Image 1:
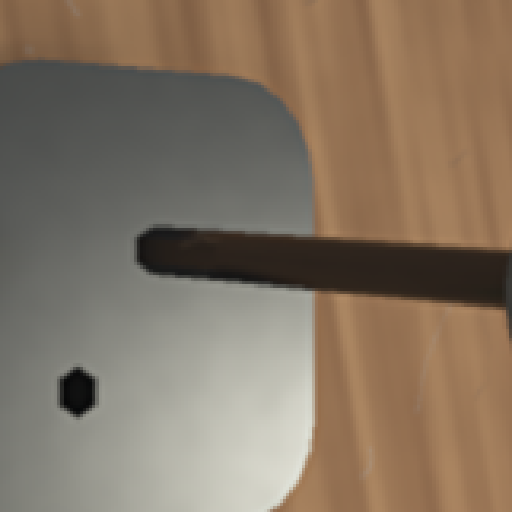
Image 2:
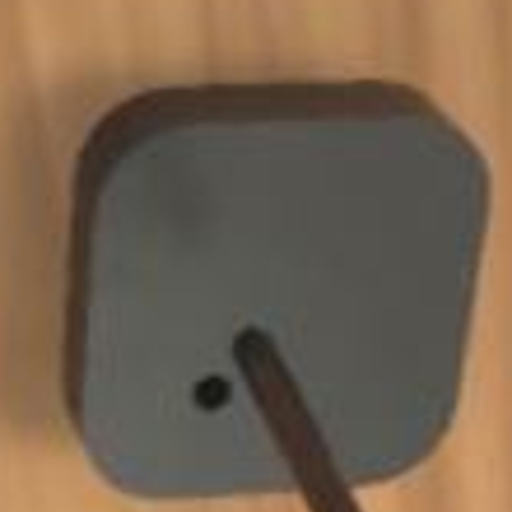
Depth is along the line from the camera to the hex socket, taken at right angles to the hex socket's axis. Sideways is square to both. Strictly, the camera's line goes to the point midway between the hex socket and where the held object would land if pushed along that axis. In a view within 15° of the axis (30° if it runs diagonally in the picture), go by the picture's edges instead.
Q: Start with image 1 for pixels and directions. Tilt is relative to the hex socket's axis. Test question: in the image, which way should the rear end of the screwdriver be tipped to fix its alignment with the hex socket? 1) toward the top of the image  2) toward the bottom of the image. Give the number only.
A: 1
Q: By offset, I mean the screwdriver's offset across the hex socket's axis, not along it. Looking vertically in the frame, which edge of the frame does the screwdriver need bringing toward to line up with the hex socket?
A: The bottom edge
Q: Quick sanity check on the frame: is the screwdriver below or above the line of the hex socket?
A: Above
